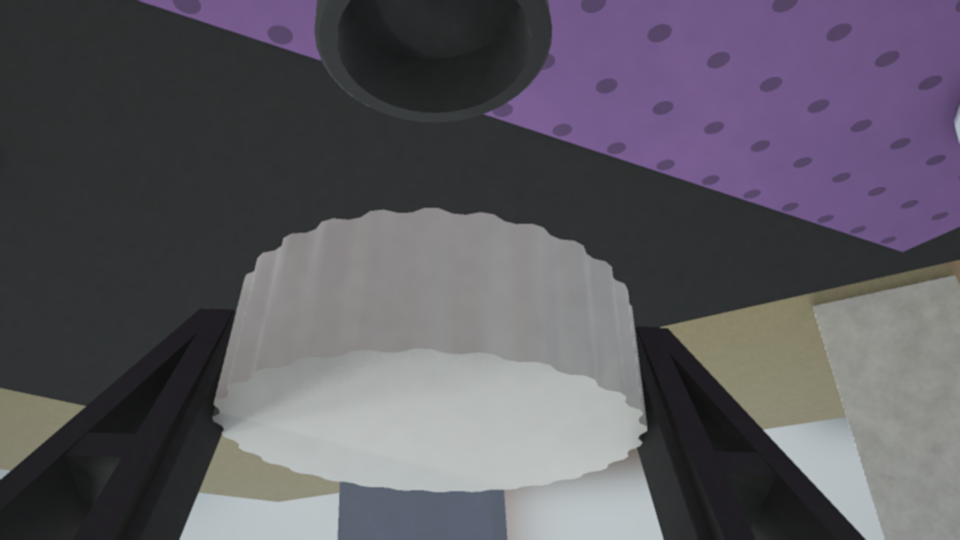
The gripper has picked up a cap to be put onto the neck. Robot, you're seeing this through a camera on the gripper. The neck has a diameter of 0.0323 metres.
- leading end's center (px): (439, 324)
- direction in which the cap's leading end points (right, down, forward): [0.01, -0.84, 0.54]
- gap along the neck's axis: 42.3 mm
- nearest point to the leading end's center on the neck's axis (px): (444, 338)
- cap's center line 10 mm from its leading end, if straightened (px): (441, 422)
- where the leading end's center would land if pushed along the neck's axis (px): (430, 25)
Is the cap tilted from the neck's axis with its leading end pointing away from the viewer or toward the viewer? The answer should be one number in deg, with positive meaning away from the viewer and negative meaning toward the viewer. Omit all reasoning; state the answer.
6
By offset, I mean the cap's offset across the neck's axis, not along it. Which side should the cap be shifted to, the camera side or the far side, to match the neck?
The far side, 4.0 mm.
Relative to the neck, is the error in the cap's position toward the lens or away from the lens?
Toward the lens
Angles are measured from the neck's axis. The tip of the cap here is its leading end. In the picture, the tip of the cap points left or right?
right
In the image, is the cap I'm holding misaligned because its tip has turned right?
Yes
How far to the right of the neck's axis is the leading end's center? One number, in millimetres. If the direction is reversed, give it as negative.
-0.5
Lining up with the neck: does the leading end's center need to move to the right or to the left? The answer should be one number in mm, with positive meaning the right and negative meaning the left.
0.5
